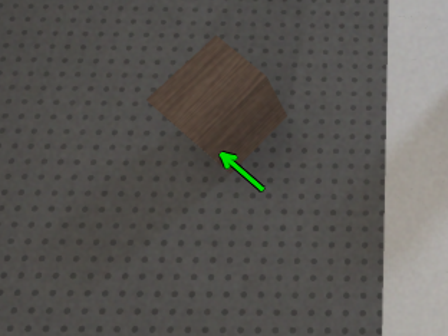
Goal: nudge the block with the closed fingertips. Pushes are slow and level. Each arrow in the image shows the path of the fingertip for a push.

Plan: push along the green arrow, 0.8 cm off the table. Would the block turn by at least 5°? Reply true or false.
true
